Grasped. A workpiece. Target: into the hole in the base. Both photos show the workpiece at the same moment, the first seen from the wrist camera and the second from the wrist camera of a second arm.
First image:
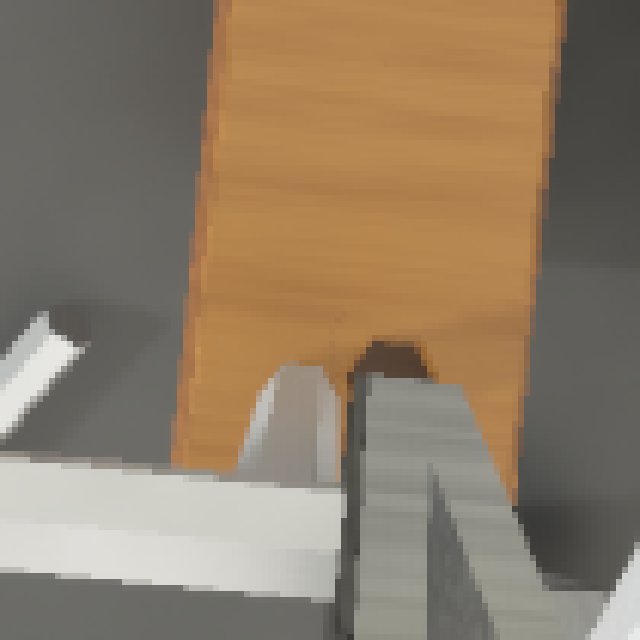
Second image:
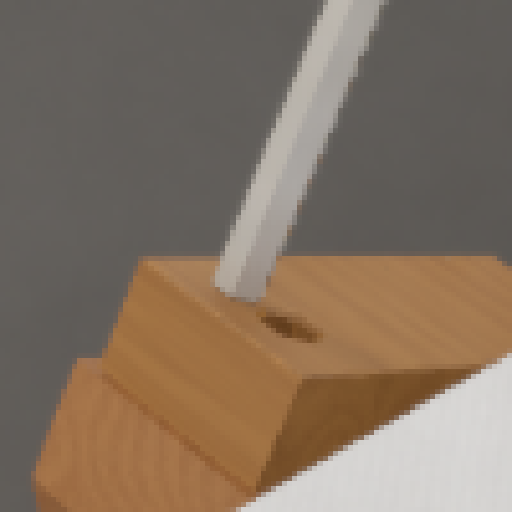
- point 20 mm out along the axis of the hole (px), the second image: [359, 159]
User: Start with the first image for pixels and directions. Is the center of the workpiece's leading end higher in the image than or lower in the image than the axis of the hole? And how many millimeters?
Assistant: lower, 1.2 mm
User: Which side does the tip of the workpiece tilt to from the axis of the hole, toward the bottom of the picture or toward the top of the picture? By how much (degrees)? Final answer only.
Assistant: down, 0.6°
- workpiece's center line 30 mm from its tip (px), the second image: [339, 42]
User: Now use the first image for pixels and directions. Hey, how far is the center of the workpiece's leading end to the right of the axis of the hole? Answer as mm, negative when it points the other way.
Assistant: -7.1
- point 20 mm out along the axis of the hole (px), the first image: [398, 414]
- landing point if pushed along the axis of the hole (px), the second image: [235, 293]
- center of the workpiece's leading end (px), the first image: [299, 398]
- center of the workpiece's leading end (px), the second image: [236, 292]
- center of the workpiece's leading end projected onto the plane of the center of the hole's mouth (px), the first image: [299, 398]
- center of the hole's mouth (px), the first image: [390, 383]
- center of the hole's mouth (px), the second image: [290, 325]
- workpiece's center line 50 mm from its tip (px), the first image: [284, 491]
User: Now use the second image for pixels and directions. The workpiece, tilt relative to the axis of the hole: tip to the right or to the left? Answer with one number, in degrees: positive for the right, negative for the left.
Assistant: -0.1
